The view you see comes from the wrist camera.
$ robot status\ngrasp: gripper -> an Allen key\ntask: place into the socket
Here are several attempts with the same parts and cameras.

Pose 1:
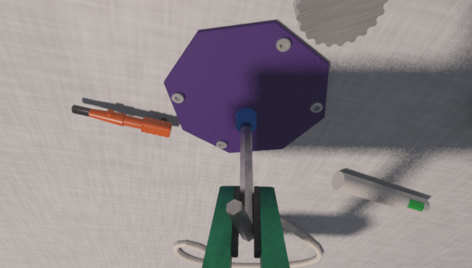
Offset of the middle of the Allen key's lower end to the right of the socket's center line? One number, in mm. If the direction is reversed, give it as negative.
0.0

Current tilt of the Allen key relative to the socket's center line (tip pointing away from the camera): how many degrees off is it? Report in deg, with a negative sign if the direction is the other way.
-1
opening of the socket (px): (246, 126)
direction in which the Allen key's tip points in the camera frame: [0.02, -0.74, 0.67]

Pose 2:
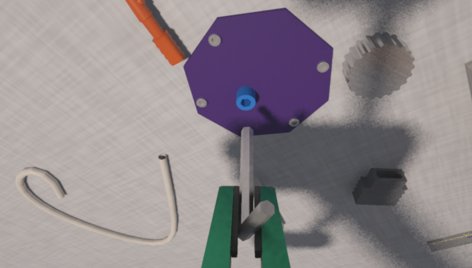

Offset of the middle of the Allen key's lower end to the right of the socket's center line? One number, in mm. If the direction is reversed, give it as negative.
+0.9

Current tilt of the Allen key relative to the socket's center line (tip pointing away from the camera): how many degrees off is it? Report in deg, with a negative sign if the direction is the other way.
-2

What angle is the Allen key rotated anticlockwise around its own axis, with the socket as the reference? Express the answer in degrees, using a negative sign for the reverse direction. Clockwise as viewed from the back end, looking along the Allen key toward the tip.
-7
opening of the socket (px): (245, 102)
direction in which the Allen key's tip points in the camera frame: [0.03, -0.73, 0.68]
